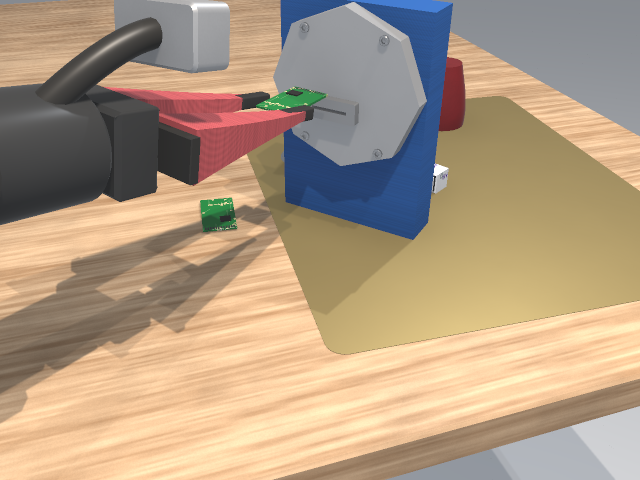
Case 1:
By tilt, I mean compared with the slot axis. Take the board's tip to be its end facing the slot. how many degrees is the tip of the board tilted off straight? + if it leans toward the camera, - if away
-2°
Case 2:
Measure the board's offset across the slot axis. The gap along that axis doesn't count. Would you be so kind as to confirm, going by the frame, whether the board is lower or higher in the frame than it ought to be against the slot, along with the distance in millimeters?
Higher, 17 mm
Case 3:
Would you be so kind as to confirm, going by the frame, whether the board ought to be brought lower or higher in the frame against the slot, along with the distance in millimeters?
Lower, 17 mm
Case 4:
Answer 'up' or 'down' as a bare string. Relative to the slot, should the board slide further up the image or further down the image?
down
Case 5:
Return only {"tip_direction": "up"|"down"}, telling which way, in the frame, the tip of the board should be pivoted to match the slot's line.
{"tip_direction": "up"}
